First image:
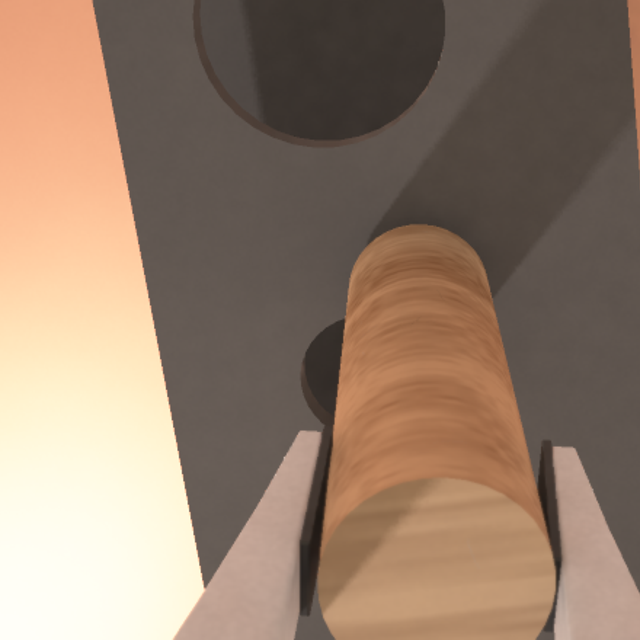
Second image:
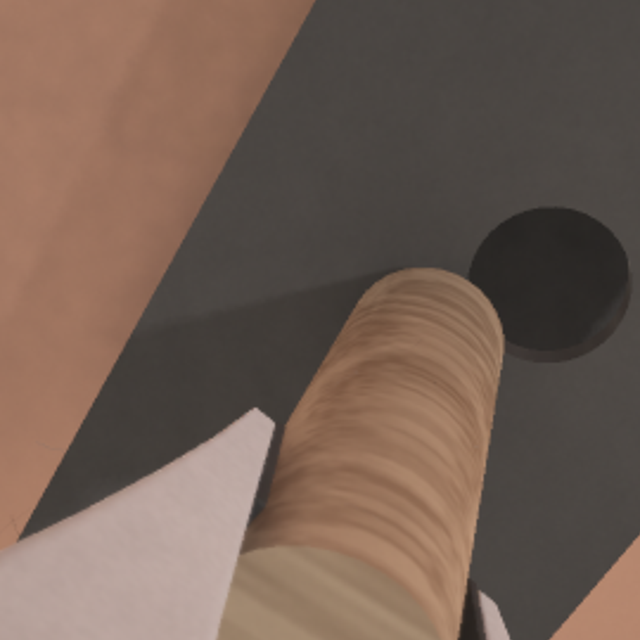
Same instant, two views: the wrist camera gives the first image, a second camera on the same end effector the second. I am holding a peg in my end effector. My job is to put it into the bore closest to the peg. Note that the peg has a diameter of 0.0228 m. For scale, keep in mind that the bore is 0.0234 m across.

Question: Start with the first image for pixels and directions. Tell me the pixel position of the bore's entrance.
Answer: (368, 379)
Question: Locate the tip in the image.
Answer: (418, 291)
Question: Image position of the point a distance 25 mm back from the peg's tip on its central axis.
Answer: (422, 350)
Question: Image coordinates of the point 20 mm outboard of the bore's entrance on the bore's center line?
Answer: (357, 433)
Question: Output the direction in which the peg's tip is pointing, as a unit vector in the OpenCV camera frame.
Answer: [-0.03, -0.26, 0.96]
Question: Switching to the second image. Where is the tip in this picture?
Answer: (424, 344)
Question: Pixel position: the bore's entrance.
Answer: (548, 287)
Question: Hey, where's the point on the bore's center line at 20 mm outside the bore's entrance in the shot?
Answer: (554, 335)
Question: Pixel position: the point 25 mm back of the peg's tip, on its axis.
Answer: (402, 407)
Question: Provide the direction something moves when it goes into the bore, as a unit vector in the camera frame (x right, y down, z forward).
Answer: [0.10, -0.42, 0.90]
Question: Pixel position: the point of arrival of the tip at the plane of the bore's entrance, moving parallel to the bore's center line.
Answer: (426, 336)
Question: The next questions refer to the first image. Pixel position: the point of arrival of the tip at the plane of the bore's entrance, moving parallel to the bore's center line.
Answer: (419, 284)
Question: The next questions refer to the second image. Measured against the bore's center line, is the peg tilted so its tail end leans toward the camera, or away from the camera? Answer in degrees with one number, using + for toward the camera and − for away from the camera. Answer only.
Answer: 2
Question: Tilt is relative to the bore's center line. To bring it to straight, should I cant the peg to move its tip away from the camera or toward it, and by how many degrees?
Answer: Tip toward the camera, 2°
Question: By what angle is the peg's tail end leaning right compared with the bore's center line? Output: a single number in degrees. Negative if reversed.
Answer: -3
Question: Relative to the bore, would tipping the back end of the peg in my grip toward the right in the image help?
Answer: Yes
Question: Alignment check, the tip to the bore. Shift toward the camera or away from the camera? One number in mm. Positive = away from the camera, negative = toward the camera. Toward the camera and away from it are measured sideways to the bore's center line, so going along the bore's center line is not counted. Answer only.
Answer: -8.2
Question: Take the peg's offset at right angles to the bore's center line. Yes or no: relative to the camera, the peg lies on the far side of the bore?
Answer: Yes
